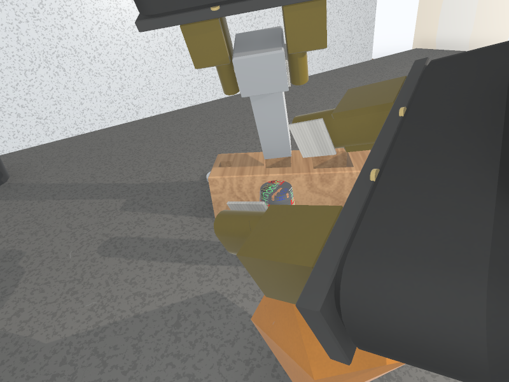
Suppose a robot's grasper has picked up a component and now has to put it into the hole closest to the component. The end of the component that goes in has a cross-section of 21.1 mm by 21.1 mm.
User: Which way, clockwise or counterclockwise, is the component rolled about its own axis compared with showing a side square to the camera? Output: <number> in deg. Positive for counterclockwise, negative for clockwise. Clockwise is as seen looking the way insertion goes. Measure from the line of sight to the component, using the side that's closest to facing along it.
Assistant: -6
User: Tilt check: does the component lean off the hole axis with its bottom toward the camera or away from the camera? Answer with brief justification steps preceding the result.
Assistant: If it were straight, the component would be seen about 67° from end-on
It's seen about 46° from end-on
Its rear end leans 67 - 46 = 21° toward the camera, so its bottom points away from the camera
Final answer: away
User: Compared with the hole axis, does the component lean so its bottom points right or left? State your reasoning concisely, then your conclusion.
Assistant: Bottom at [277, 148]
50 mm back along its center line: [268, 95]
If it were straight, that would be at [274, 83]
The difference has a component of 6.6 px left
At about 1.44 px/mm, that's 6.6 / 1.44 = 4.6 mm
Its rear end leans asin(4.6 / 50) = 5° that way, so its bottom points right
Final answer: right
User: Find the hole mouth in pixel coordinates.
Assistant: [277, 161]
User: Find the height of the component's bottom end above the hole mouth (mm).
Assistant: 12.1 mm
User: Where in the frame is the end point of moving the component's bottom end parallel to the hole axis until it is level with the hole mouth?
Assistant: [278, 162]
